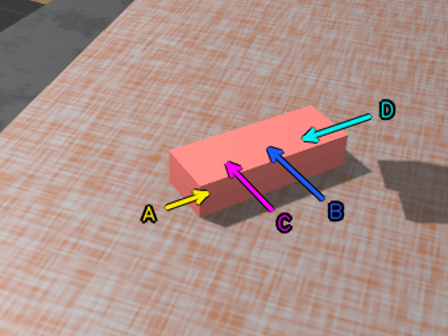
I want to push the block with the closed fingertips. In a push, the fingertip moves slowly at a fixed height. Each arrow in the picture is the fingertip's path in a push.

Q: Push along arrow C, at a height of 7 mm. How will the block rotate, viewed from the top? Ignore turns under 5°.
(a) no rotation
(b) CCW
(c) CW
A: c
